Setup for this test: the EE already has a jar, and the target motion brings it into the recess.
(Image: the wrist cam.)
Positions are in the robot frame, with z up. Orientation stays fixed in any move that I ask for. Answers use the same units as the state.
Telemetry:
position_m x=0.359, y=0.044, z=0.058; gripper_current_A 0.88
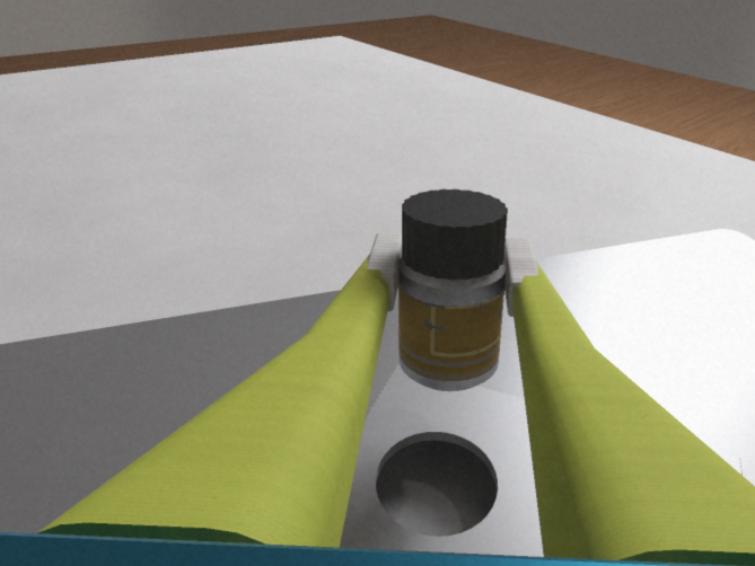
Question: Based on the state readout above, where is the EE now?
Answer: x=0.359, y=0.044, z=0.058
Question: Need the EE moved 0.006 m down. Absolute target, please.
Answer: x=0.359, y=0.044, z=0.052
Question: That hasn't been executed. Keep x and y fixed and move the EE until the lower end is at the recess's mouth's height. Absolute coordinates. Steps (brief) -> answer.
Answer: Now at x=0.359, y=0.044, z=0.058
Move by x=0.000, y=0.000, z=-0.018
x: 0.359 + 0.000 = 0.359
y: 0.044 + 0.000 = 0.044
z: 0.058 - 0.018 = 0.040
Answer: x=0.359, y=0.044, z=0.040
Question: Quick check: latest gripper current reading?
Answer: 0.88 A
